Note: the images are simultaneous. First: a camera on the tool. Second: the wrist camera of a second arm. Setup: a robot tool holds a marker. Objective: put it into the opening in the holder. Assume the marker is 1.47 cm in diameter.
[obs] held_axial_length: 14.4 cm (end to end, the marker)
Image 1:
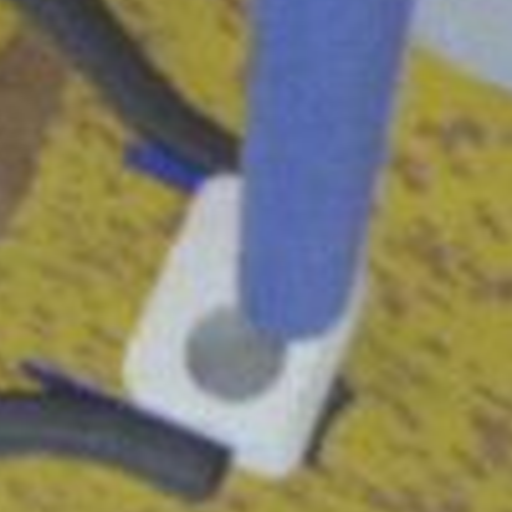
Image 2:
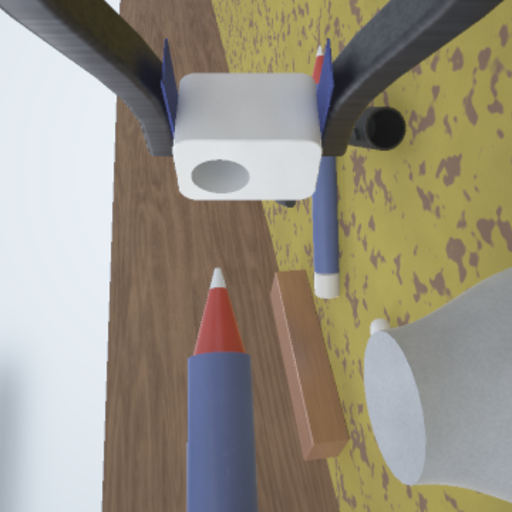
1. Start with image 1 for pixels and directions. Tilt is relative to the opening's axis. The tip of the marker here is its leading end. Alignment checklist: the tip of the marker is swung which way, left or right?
left
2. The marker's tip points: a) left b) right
a
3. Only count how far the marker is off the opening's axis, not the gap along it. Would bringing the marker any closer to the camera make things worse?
Yes
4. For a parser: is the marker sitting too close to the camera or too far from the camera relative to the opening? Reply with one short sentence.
It is too close to the camera.
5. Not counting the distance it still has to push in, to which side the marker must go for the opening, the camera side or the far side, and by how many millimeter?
To the far side, 6.8 mm.
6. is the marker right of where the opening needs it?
yes
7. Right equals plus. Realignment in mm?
-7.5 mm
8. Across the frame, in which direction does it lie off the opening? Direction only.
right
